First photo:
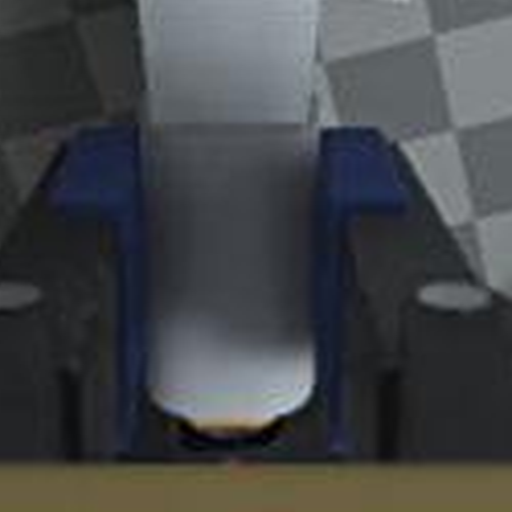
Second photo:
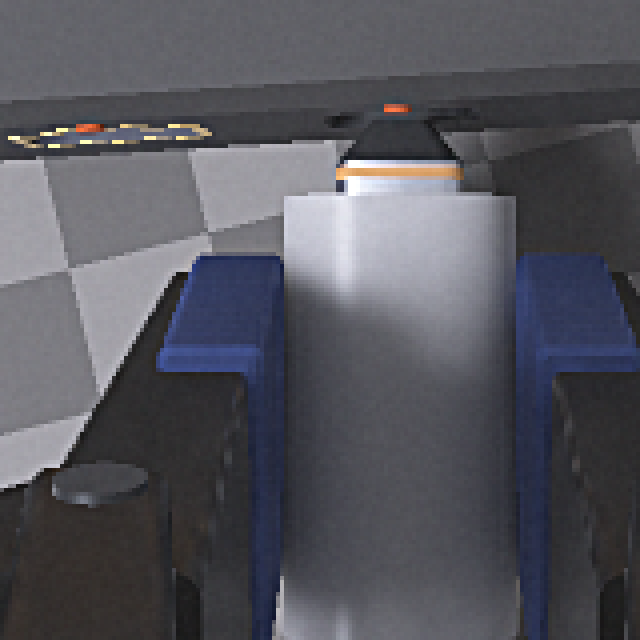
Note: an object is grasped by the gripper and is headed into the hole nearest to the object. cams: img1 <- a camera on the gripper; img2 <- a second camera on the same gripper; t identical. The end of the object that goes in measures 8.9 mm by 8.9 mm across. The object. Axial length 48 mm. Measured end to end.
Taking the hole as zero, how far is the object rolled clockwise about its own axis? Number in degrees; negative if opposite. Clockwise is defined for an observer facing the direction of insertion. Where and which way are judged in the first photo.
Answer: 2.5
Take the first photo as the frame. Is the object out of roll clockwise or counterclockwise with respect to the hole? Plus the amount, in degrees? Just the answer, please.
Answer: 2.5° clockwise
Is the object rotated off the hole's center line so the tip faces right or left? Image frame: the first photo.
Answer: Left
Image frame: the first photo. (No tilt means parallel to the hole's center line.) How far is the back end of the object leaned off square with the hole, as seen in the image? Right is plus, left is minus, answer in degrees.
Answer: 3.4°
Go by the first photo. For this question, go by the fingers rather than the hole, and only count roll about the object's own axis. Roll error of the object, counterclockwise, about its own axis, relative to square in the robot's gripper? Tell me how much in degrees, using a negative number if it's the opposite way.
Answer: 0.0
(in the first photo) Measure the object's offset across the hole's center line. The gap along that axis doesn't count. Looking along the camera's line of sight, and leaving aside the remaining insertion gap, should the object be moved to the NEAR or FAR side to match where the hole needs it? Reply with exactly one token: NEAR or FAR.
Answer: FAR
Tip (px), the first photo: (229, 423)
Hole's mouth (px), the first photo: (227, 413)
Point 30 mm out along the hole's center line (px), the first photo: (207, 156)
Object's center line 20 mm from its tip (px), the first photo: (229, 254)
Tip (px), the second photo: (400, 119)
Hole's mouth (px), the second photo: (402, 118)
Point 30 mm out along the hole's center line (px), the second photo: (427, 539)
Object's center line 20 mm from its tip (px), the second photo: (400, 402)
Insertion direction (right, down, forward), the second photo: [-0.06, -1.00, 0.08]
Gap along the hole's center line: 0 mm
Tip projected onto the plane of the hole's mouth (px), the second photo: (399, 115)
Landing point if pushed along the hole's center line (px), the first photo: (229, 425)
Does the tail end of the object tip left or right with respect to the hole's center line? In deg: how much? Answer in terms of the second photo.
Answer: 3.4° left
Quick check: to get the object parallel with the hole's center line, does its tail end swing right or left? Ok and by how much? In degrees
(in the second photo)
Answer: 3.4° right
